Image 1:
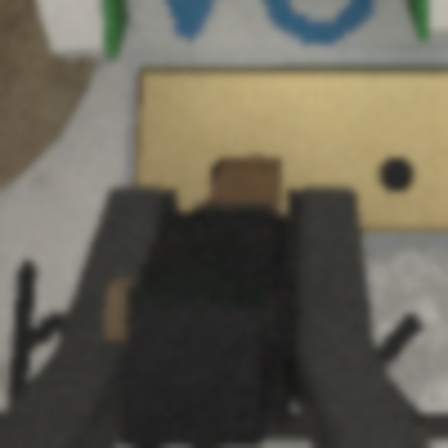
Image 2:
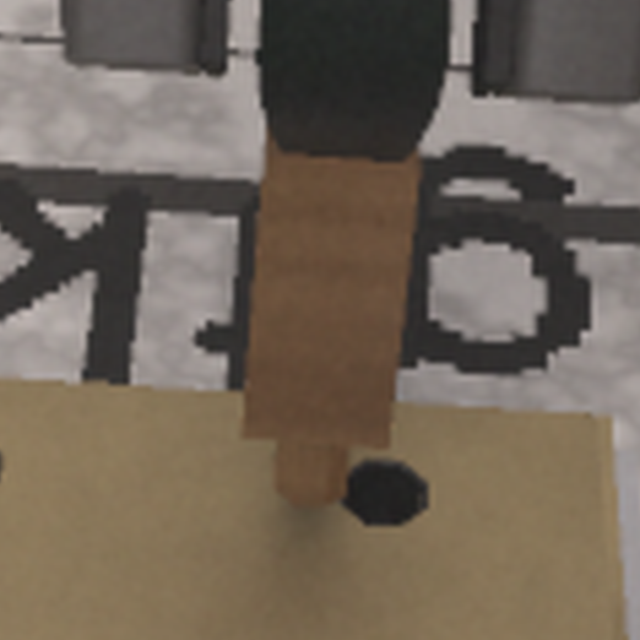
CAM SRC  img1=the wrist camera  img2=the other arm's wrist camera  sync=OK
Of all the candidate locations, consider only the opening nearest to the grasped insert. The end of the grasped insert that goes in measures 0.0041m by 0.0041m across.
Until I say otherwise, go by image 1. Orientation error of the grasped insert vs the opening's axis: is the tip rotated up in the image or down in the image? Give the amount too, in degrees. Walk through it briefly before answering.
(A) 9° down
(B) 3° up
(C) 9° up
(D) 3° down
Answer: Tip at (256, 168)
50 mm back along its center line: (210, 317)
If it were straight, that would be at (219, 233)
The difference has a component of 84.9 px down in the image
At about 11.14 px/mm, that's 84.9 / 11.14 = 7.6 mm
Its tail end leans asin(7.6 / 50) = 9° that way, so its tip points up in the image
So: C
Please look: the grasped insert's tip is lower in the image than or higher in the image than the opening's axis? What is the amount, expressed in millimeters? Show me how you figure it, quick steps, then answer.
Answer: Tip at (256, 168), opening at (227, 175)
Gap along the axis ≈ 1.5 mm
Pushed straight in, it lands at (257, 167)
Its miss has a component of 7.8 px up in the image
Scale that way ≈ 7.51 px/mm
Offset = 7.8 / 7.51 = 1.0 mm
So: 1.0 mm higher
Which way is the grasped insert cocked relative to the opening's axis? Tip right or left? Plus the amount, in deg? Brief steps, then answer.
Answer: Tip at (256, 168)
50 mm back along its center line: (210, 317)
If it were straight, that would be at (219, 233)
The difference has a component of 7.1 px left
At about 10.27 px/mm, that's 7.1 / 10.27 = 0.7 mm
Its tail end leans asin(0.7 / 50) = 1° that way, so its tip points right
So: 1° right
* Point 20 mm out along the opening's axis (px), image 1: (211, 196)
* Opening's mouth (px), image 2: (383, 492)
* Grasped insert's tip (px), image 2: (309, 484)
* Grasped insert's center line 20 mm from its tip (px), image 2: (338, 186)
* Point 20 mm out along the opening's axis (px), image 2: (411, 235)
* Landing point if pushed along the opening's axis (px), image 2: (308, 501)
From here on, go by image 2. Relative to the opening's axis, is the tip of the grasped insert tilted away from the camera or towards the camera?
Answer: Towards
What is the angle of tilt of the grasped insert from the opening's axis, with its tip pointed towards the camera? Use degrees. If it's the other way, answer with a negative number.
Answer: 9
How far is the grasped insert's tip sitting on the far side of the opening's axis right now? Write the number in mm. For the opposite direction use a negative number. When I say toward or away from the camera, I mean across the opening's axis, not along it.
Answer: -1.3
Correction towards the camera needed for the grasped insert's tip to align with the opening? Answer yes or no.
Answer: No
